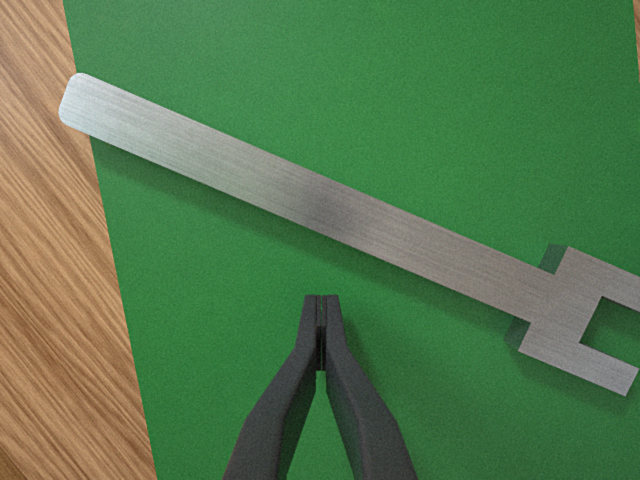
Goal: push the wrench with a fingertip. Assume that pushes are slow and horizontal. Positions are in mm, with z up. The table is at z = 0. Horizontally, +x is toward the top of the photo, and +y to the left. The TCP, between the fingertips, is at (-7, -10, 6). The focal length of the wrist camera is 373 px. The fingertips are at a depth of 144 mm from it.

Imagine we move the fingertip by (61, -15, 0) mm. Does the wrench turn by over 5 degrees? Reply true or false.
true
